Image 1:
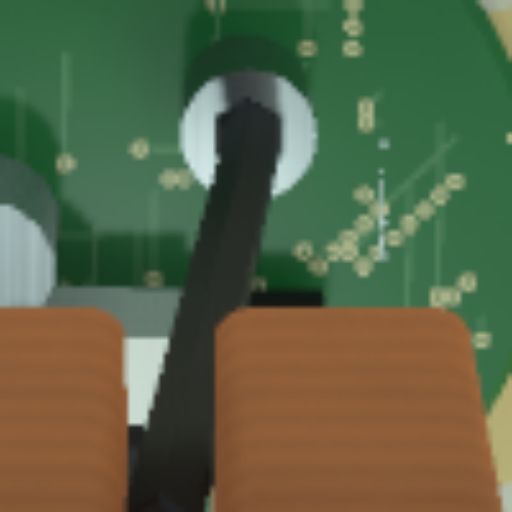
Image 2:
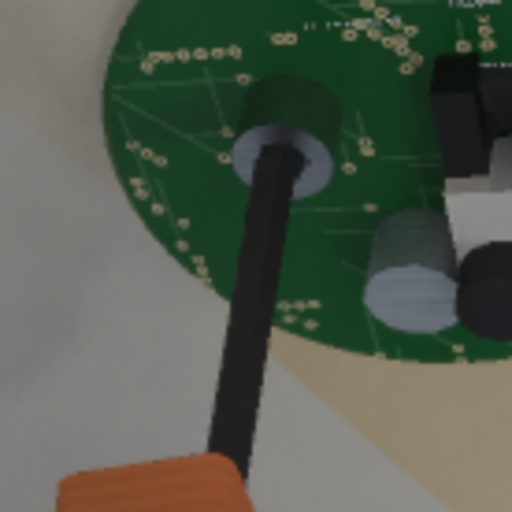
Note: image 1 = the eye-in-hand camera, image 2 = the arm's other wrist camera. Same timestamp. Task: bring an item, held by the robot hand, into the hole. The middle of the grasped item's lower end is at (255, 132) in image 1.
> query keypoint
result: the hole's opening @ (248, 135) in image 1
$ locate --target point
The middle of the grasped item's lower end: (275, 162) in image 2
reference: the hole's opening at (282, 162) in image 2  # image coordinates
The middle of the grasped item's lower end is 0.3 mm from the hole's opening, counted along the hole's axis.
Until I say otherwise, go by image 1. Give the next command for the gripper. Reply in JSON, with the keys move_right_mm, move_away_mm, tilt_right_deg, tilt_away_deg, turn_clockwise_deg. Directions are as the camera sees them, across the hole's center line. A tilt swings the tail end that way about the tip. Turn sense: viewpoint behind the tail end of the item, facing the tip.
{"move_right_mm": -0.4, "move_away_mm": 0.3, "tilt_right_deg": 8, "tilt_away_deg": 1, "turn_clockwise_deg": 1}
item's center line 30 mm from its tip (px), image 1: (182, 436)
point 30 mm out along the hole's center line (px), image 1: (274, 453)
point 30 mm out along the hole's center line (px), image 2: (209, 511)
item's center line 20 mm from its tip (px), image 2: (235, 410)
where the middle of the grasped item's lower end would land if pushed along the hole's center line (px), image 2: (276, 159)
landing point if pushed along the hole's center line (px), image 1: (254, 129)
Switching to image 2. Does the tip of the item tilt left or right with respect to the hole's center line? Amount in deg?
left, 2.2 deg
